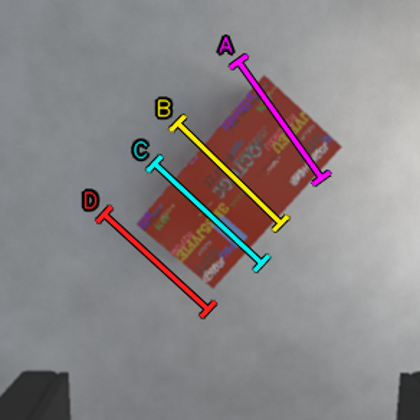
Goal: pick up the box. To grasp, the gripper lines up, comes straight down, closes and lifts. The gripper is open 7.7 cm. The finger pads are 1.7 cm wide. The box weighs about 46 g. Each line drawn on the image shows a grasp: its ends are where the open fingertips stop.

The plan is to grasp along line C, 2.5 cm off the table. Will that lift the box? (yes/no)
yes
